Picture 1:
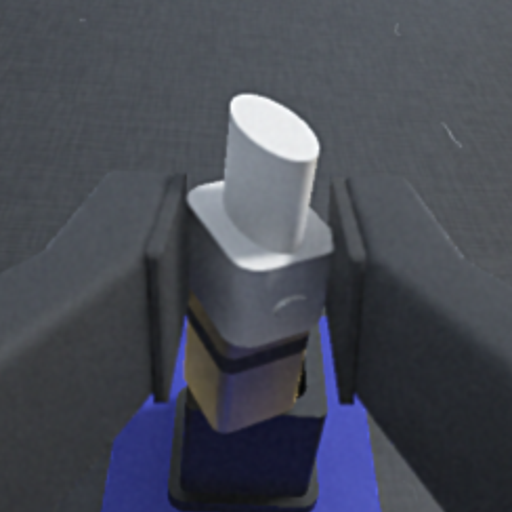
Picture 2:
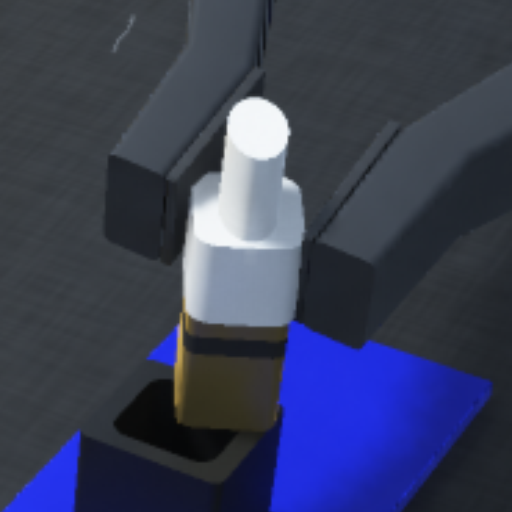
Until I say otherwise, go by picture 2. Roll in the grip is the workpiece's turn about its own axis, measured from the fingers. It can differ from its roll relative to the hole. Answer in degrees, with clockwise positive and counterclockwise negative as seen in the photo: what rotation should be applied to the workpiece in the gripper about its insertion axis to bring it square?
+29°
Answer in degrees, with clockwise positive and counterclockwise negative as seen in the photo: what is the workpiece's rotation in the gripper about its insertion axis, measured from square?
-29°
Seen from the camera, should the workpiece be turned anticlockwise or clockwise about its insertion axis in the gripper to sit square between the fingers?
Clockwise
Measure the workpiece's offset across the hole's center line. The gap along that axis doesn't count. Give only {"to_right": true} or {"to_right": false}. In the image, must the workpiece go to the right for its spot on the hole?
{"to_right": false}
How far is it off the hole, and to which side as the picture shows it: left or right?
6 mm to the right
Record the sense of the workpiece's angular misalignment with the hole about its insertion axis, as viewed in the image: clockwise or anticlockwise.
anticlockwise
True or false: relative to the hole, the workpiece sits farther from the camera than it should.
True
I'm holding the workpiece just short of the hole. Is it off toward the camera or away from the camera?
It's off away from the camera.
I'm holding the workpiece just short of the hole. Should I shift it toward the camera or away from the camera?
I should shift it toward the camera.
